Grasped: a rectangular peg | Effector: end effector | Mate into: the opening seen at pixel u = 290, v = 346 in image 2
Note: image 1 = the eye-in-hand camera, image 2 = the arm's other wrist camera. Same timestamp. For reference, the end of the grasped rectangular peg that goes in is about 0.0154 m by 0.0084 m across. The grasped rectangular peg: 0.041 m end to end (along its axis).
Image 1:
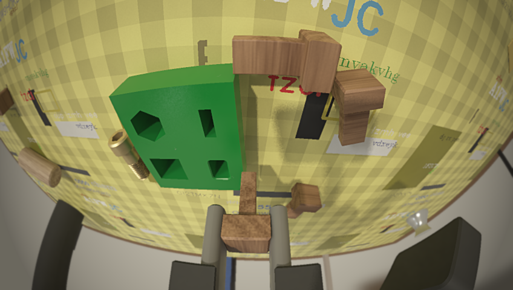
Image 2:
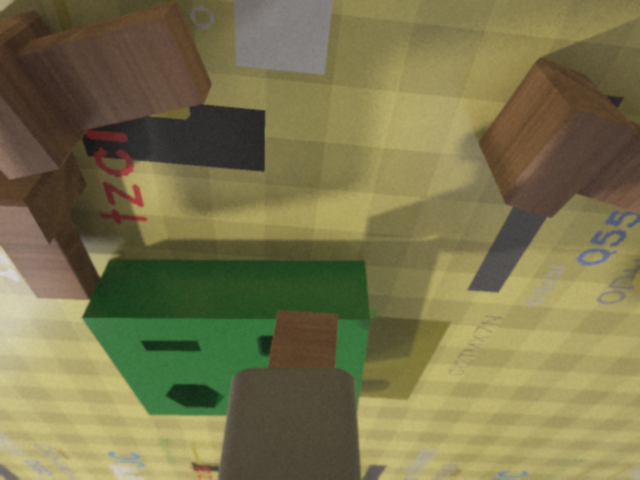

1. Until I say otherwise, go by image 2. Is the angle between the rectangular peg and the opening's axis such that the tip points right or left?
right
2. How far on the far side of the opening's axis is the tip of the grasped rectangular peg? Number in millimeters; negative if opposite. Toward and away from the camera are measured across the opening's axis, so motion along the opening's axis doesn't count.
-17.8
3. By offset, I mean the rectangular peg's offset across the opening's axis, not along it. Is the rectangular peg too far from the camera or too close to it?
Too close to the camera, by 17.8 mm.
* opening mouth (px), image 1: (219, 170)
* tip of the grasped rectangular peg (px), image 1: (249, 180)
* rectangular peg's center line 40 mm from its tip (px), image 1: (246, 244)
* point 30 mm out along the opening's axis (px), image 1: (212, 217)
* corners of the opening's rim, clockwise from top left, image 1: (207, 160), (226, 160), (230, 179), (213, 178)
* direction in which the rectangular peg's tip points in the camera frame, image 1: [0.01, -0.66, 0.76]
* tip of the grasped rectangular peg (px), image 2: (307, 321)
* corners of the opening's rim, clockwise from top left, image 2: (258, 336), (319, 337), (320, 356), (261, 355)
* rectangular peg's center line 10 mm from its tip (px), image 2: (303, 356)
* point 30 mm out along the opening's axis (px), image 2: (282, 455)
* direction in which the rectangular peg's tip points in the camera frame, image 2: [0.08, -0.72, 0.69]
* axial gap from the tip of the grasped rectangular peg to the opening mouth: 3.0 mm
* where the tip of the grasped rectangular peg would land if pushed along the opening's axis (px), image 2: (308, 311)
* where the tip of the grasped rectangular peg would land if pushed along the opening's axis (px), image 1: (249, 176)
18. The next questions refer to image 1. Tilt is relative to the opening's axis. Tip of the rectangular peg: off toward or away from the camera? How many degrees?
Away, 4°
